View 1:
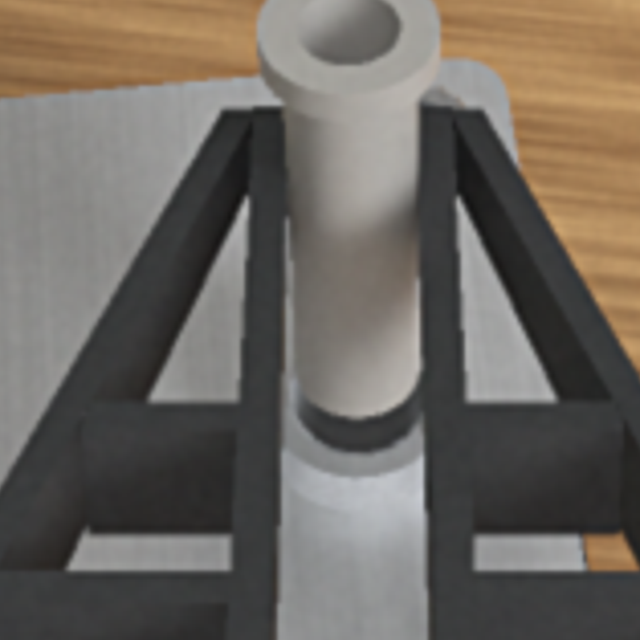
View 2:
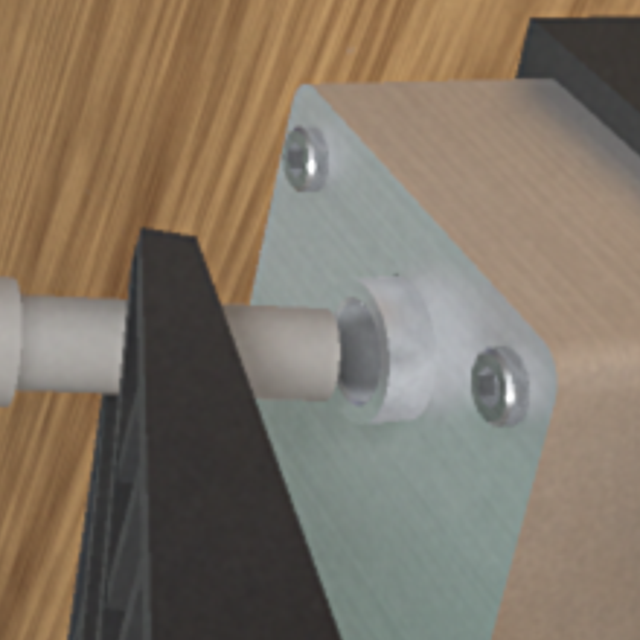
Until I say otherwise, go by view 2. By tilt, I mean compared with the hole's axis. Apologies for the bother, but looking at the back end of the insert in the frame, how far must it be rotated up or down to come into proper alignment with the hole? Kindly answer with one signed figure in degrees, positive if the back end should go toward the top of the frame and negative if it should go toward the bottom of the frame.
-6°
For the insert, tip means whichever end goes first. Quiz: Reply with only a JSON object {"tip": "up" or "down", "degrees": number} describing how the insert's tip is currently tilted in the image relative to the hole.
{"tip": "down", "degrees": 6}
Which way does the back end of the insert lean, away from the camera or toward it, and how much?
Away from the camera, 9 degrees.
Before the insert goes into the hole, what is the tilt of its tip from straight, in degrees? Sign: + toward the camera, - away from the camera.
+9°
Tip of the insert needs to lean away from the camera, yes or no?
Yes
